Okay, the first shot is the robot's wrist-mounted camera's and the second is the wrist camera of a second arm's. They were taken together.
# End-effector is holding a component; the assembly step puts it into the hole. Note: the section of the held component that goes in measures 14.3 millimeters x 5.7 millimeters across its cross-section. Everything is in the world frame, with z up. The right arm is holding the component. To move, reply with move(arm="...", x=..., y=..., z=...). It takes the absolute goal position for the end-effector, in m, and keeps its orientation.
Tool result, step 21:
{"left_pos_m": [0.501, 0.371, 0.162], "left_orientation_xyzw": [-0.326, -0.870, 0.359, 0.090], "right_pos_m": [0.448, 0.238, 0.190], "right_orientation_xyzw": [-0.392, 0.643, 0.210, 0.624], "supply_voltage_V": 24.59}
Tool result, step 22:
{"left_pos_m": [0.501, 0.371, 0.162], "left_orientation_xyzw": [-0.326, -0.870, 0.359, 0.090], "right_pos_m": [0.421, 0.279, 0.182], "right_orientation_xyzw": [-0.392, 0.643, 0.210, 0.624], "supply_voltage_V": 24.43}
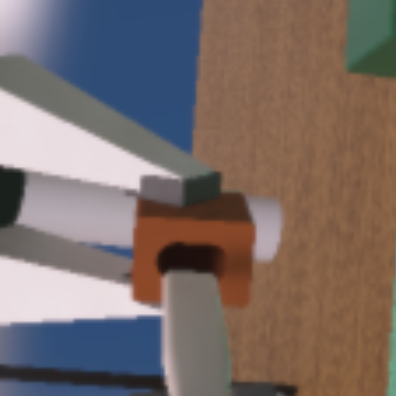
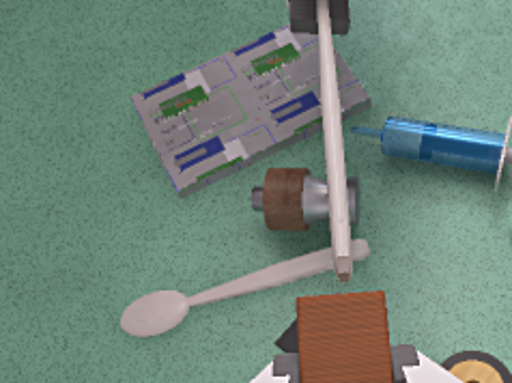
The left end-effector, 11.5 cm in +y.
move(arm="left", x=0.501, y=0.486, z=0.162)
